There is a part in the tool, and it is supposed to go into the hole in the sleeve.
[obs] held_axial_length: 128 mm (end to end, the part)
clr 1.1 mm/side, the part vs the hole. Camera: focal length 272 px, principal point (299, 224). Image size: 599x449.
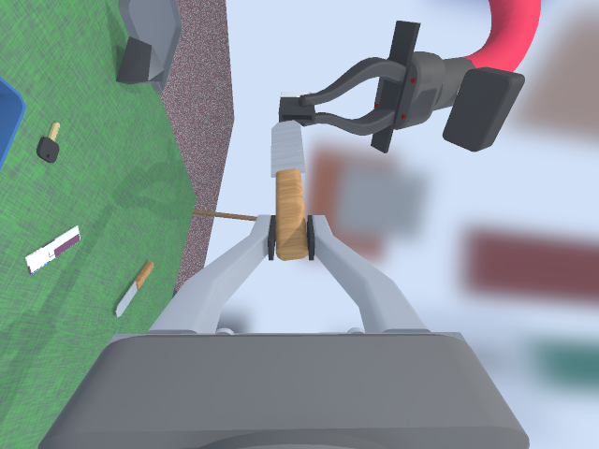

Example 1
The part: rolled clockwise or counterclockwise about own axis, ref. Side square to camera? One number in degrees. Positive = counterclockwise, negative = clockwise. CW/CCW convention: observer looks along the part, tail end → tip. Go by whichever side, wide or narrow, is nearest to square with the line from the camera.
8
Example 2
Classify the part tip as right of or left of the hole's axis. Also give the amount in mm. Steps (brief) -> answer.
Tip at (285, 121), hole at (297, 117)
Gap along the axis ≈ 8.3 mm
Pushed straight in, it lands at (285, 118)
Its miss has a component of 11.1 px left
Scale that way ≈ 1.22 px/mm
Offset = 11.1 / 1.22 = 9.1 mm
Final answer: 9.1 mm left
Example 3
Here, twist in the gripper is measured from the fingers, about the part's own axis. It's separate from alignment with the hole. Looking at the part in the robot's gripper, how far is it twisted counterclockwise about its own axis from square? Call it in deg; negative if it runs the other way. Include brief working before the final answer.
Across its tip, its midline runs from (277, 123) to (293, 120)
Square in the fingers, that would run from (277, 121) to (293, 121)
So it's rolled about 10° counterclockwise
Final answer: 10
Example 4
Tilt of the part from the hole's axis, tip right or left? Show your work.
Tip at (285, 121)
50 mm back along its center line: (287, 160)
If it were straight, that would be at (284, 149)
The difference has a component of 3.5 px right
At about 1.49 px/mm, that's 3.5 / 1.49 = 2.3 mm
Its tail end leans asin(2.3 / 50) = 3° that way, so its tip points left
Final answer: left
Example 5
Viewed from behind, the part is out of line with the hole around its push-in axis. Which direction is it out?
Counterclockwise
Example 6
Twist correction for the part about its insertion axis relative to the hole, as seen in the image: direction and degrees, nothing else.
clockwise 10°
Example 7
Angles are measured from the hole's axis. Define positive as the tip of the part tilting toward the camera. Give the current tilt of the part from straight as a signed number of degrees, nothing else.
9
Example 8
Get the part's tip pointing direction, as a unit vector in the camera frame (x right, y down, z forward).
[-0.06, -0.76, 0.64]
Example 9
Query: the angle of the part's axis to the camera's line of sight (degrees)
29
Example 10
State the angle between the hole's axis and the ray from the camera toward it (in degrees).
20
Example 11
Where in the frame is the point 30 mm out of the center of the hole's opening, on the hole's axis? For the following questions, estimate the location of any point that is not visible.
(297, 132)
